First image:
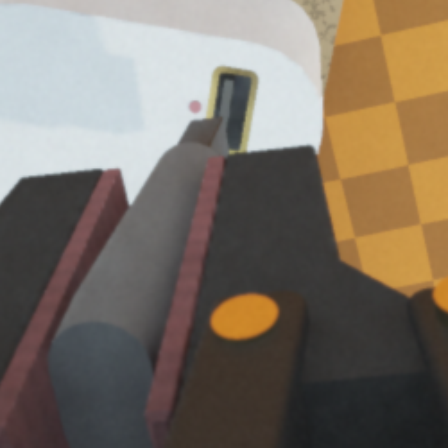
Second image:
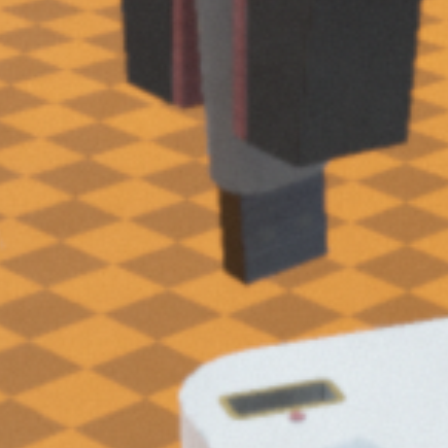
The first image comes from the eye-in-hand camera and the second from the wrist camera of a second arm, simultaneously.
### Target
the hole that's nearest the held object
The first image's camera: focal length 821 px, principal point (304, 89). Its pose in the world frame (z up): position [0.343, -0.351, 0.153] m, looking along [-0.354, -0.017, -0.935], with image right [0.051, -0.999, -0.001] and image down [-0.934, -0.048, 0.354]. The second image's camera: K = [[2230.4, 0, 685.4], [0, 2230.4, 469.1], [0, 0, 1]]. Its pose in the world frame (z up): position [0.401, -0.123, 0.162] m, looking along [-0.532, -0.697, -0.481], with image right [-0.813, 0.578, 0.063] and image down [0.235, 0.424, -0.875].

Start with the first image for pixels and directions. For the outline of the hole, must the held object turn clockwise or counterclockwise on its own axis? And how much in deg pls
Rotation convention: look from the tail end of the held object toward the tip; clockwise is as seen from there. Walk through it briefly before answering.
Across its tip, its midline runs from (197, 162) to (230, 158)
Matched to the hole, that would run from (197, 157) to (230, 163)
So it's rolled about 18° counterclockwise
Answer: Clockwise, 18°

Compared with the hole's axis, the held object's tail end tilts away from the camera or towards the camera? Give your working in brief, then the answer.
Tip at (214, 160)
30 mm back along its center line: (162, 276)
If it were straight, that would be at (182, 294)
The difference has a component of 12.3 px towards the camera
At about 8.69 px/mm, that's 12.3 / 8.69 = 1.4 mm
Its tail end leans asin(1.4 / 30) = 3° that way, so its tip points away from the camera
Answer: Towards

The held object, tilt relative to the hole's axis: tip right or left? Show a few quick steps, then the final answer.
Tip at (214, 160)
30 mm back along its center line: (162, 276)
If it were straight, that would be at (182, 294)
The difference has a component of 23.2 px left
At about 10.32 px/mm, that's 23.2 / 10.32 = 2.2 mm
Its tail end leans asin(2.2 / 30) = 4° that way, so its tip points right
Answer: Right

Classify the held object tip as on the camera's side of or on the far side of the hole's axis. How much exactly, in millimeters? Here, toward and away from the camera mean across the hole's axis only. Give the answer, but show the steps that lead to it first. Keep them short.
The first image: tip at (214, 160), hole at (230, 112)
The second image: tip at (276, 264), hole at (282, 399)
Let g be the gap along the axis, d the offset away from the first image's camera, and s the offset to the right in the first image
s ≈ -0.6 mm
In the first image it looks 6.7 mm out along the axis: 0.39 g + 0.92 d + 0.01 s = 6.7
In the second image it looks 15.7 mm out along the axis: 0.89 g + 0.12 d + 0.44 s = 15.7
Solving: g = 18.0 mm, d = -0.3 mm
Answer: Camera's side, 0.3 mm
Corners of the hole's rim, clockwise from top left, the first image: (219, 71), (252, 77), (240, 151), (208, 146)
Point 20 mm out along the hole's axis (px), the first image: (216, 170)
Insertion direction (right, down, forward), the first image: [0.00, -0.35, 0.94]
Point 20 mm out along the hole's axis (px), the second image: (277, 245)
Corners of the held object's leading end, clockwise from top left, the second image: (222, 273), (306, 241), (329, 255), (245, 287)
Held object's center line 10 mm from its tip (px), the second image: (272, 186)
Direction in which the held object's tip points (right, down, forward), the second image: [-0.05, 0.83, 0.56]
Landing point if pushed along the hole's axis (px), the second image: (280, 401)
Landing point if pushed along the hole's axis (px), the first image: (226, 109)
